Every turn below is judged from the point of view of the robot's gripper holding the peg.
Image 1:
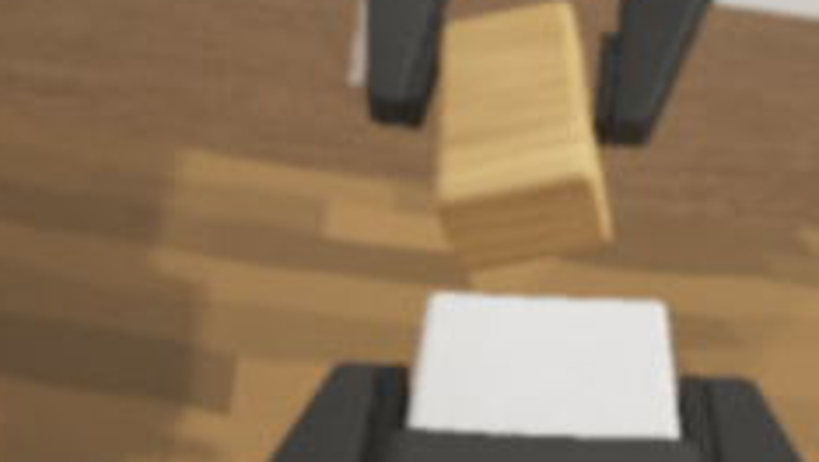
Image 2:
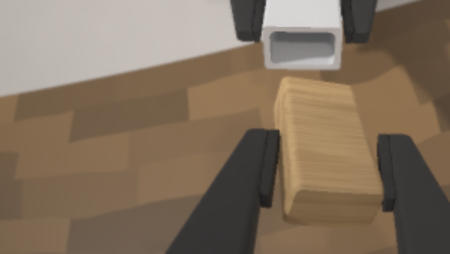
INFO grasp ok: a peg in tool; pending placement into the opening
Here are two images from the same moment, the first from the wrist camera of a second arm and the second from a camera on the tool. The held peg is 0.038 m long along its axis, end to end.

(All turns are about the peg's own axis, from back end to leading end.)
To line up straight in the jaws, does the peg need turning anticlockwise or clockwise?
Anticlockwise
